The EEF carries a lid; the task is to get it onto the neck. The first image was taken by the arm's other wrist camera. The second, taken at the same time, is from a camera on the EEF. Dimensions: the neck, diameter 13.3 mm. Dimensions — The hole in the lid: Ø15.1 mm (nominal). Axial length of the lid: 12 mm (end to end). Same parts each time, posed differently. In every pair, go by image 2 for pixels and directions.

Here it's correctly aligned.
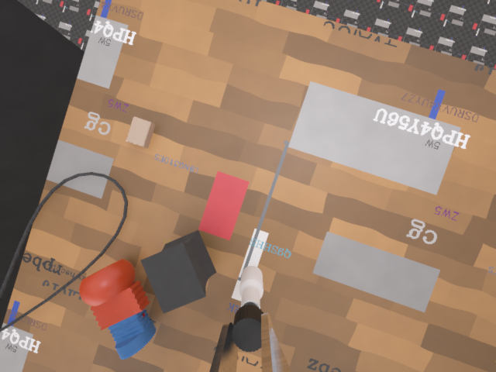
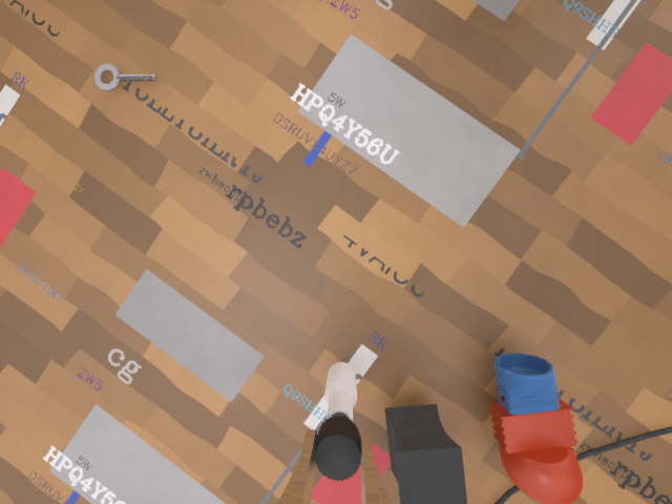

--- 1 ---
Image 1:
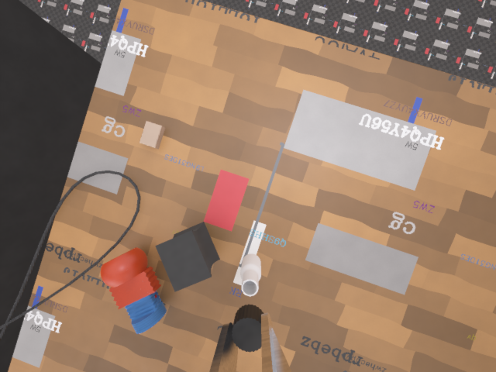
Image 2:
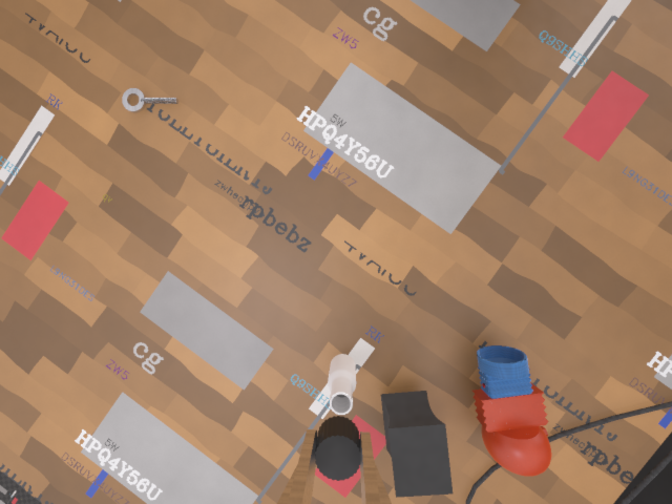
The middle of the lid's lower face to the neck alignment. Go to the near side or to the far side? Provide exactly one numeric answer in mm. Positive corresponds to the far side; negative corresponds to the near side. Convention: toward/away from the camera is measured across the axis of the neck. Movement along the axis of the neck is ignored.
3.3
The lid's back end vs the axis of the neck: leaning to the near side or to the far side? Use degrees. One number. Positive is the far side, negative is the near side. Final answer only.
1
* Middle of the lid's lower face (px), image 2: (338, 436)
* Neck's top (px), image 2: (341, 403)
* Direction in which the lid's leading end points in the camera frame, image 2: [0.03, -0.03, 1.00]

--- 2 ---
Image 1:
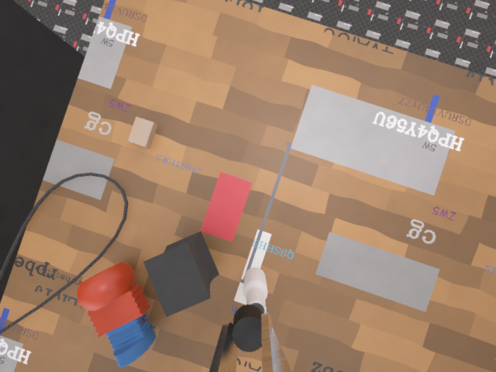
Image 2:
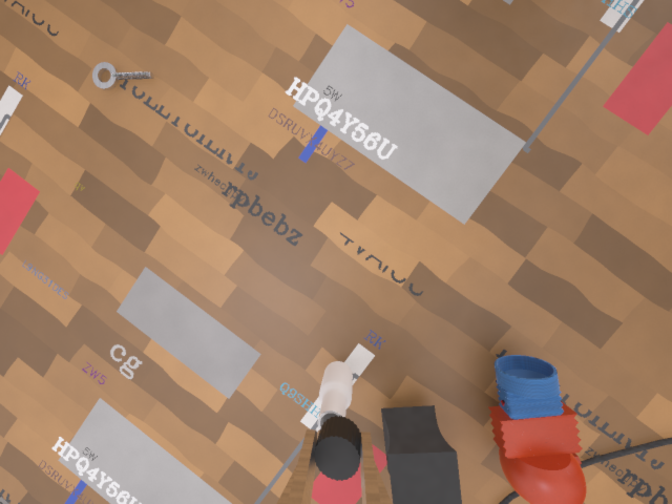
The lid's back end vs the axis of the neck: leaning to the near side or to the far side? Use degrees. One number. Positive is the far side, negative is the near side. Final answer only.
2
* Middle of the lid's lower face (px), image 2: (340, 436)
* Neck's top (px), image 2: (331, 424)
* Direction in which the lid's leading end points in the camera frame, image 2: [0.14, -0.06, 0.99]

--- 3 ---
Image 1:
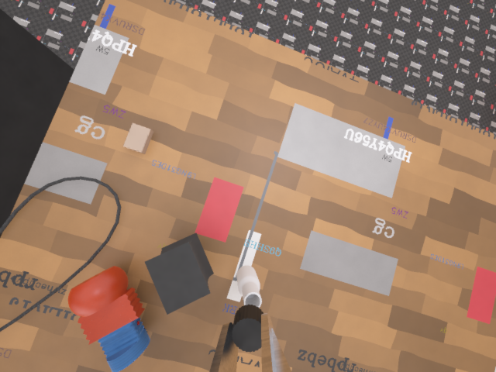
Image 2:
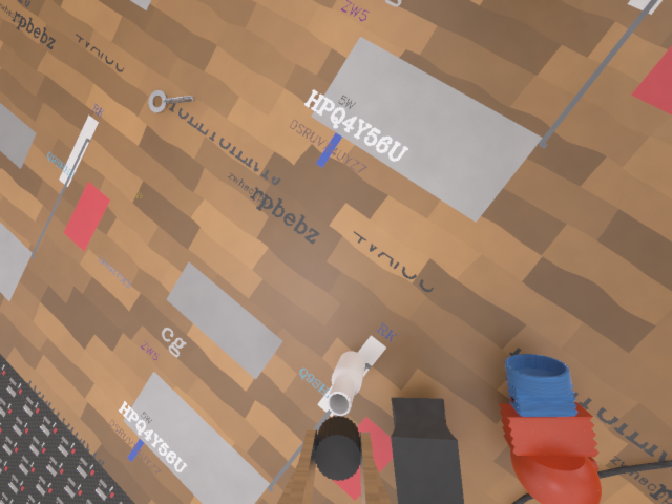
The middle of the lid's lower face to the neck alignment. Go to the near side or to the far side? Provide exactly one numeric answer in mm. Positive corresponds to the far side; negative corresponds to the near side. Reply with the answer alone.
-0.6
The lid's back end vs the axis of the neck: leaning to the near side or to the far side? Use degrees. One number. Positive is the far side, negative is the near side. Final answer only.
-4
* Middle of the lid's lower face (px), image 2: (338, 436)
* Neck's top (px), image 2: (338, 403)
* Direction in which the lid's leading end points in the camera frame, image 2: [0.05, -0.01, 1.00]
